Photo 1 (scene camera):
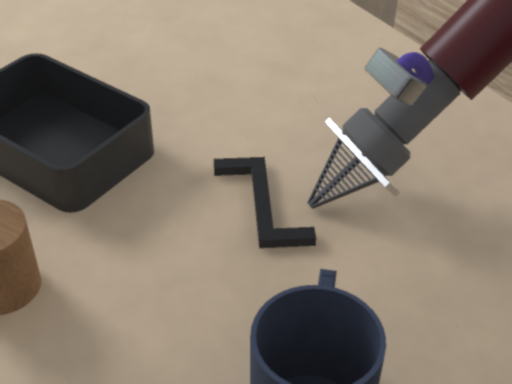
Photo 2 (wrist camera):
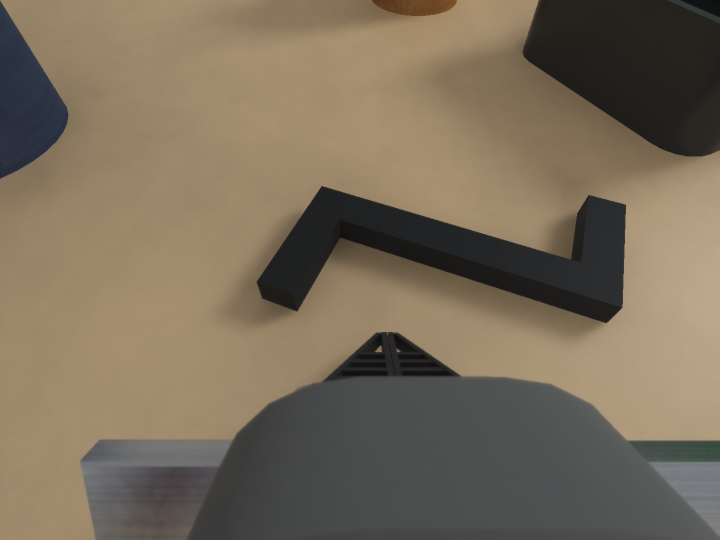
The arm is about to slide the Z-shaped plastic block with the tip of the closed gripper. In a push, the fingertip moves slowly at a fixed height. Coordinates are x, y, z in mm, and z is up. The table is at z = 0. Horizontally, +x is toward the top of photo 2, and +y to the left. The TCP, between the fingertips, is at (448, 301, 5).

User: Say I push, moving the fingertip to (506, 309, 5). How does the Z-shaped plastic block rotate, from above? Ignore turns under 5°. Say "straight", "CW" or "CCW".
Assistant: CW
